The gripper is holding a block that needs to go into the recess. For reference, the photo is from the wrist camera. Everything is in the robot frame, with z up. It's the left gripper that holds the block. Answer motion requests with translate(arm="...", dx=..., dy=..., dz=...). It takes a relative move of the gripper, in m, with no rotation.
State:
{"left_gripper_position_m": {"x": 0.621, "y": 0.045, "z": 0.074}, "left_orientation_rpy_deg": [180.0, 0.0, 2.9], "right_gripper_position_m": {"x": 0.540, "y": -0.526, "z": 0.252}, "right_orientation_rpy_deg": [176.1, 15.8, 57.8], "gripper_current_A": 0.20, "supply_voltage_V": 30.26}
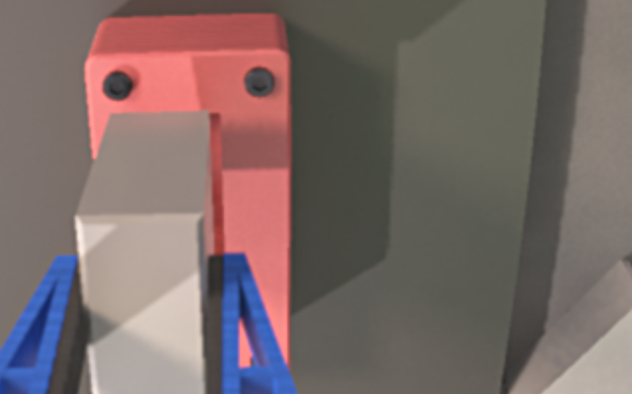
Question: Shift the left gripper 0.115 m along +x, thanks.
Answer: translate(arm="left", dx=0.115, dy=0.000, dz=0.000)
